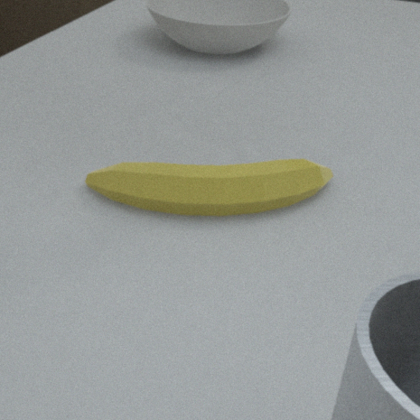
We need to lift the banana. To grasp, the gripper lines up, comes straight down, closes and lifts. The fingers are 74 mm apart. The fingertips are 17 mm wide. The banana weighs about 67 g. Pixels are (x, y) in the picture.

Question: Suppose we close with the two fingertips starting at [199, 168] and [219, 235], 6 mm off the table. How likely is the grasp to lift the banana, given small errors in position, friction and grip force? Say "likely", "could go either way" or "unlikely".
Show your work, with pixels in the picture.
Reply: Way in: clear.
The fingers overlap it by 20 mm from their tips.
Width at the pads: 30 mm
Once gripped, the pads press on it head-on.
Weight: about 67 g
Center of mass: [217, 185], 8 mm horizontally from the middle of where it's gripped
The pads can hold that.
Answer: likely
